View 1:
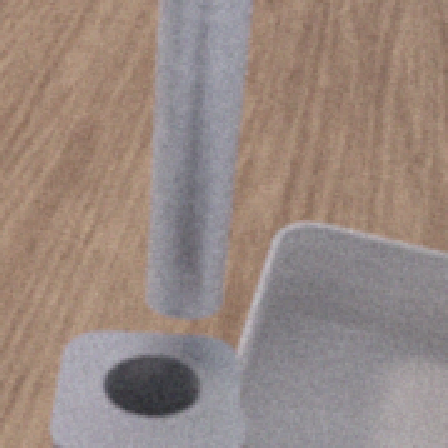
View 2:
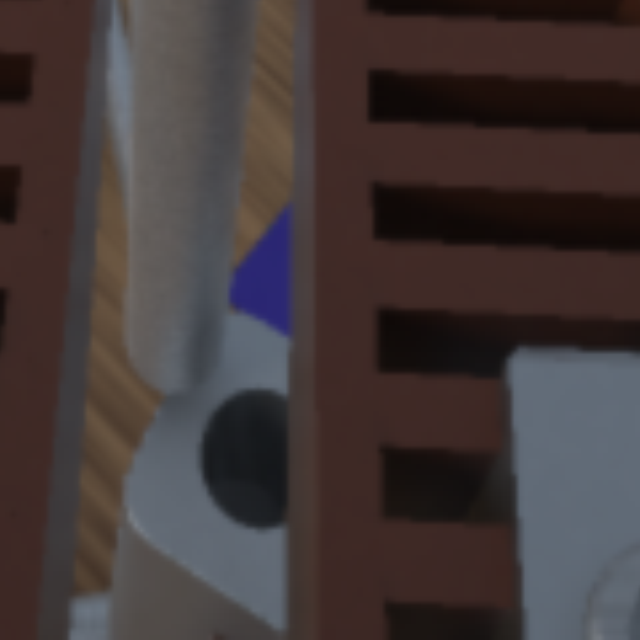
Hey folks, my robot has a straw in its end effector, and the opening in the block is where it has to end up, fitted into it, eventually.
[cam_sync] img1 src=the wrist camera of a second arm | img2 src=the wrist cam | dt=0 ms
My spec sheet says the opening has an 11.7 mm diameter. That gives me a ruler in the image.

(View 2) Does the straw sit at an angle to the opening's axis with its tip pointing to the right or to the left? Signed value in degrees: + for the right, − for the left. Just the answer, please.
2
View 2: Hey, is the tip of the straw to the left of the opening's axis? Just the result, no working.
Yes
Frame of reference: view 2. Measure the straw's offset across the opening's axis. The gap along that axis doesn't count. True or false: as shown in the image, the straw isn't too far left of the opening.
False
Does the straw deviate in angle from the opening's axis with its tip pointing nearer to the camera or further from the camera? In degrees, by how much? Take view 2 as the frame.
1 degree nearer
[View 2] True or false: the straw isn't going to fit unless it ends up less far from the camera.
True
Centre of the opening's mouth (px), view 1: [152, 385]
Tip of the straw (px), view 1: [184, 299]
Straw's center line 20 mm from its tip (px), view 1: [195, 147]
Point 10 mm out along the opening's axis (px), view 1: [155, 314]
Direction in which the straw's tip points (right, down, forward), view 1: [-0.05, 0.85, 0.53]
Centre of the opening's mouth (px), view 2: [260, 457]
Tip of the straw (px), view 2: [175, 336]
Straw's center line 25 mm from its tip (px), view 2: [181, 229]
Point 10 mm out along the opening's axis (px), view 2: [269, 424]
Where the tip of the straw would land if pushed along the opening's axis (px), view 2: [172, 352]
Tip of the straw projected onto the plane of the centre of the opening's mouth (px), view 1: [182, 328]
